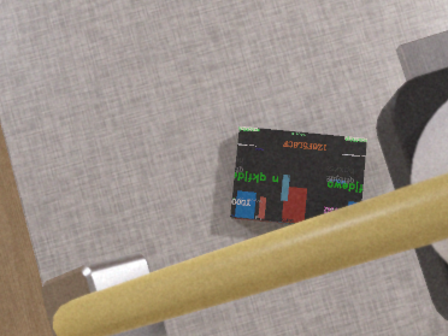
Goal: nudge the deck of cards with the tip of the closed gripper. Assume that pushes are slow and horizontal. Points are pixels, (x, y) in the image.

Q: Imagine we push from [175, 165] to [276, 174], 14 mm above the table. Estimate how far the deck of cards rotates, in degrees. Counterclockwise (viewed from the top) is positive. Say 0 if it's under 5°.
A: 0
